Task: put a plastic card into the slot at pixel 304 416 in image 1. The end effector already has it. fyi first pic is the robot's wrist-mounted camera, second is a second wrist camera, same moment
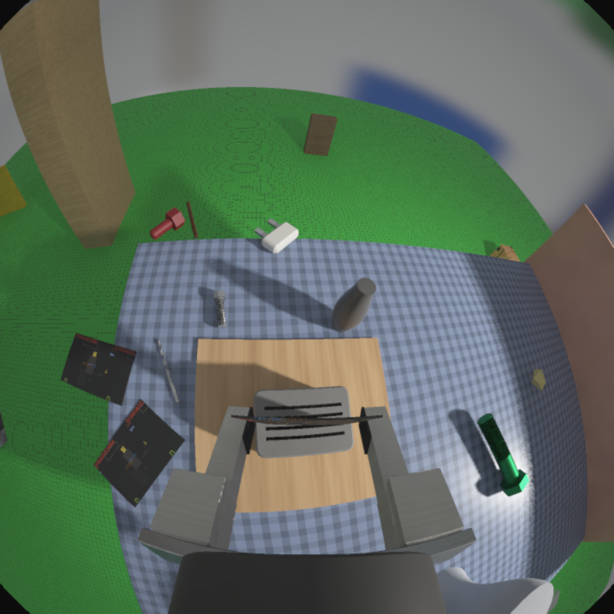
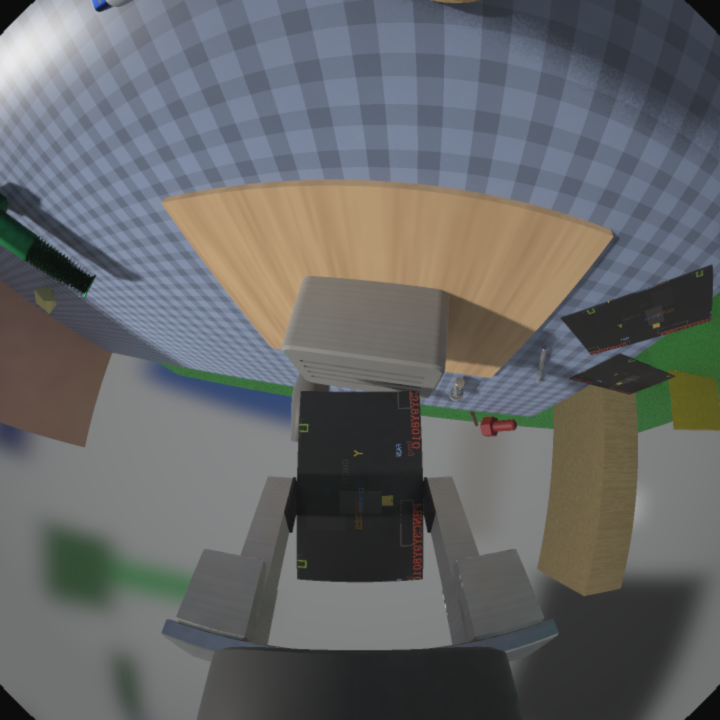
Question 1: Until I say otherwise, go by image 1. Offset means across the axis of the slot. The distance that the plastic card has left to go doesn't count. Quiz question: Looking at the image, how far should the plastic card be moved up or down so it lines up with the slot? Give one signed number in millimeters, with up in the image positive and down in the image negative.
+5.8 mm
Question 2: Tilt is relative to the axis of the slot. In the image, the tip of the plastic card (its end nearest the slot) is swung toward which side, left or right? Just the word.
right
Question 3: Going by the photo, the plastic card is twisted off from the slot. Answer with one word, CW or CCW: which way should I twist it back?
CCW
